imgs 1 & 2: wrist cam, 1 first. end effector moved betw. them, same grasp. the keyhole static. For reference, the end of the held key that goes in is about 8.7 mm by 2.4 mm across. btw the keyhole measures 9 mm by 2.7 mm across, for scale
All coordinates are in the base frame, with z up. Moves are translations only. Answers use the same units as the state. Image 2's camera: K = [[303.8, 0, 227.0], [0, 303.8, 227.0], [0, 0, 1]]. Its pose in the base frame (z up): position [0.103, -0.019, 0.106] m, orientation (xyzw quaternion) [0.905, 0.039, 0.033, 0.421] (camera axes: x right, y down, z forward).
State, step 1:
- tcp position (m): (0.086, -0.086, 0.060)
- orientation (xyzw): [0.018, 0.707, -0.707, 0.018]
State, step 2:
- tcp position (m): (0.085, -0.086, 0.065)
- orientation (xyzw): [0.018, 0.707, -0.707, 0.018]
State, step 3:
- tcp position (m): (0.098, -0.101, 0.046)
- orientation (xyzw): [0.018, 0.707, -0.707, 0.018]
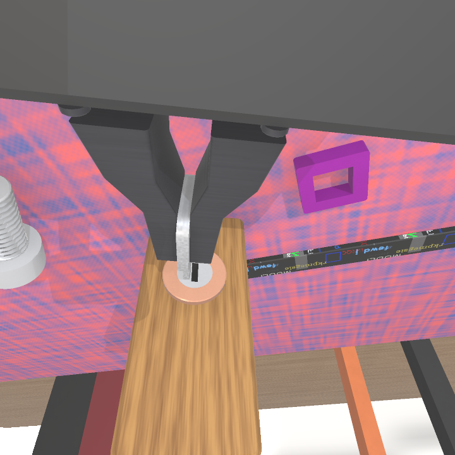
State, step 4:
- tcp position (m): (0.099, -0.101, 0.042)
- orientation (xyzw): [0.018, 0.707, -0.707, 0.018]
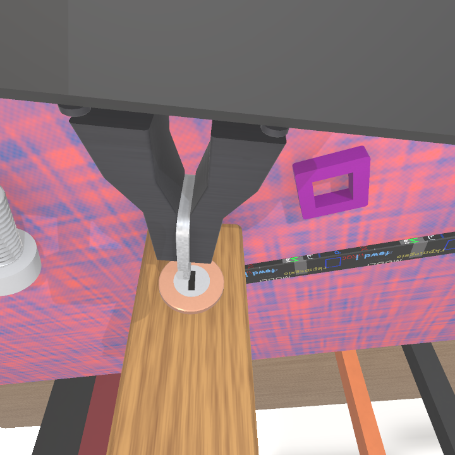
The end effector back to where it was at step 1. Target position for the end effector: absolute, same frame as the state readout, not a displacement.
(0.086, -0.086, 0.060)
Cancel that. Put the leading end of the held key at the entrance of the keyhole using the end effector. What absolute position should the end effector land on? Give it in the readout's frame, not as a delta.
(0.101, -0.106, 0.042)
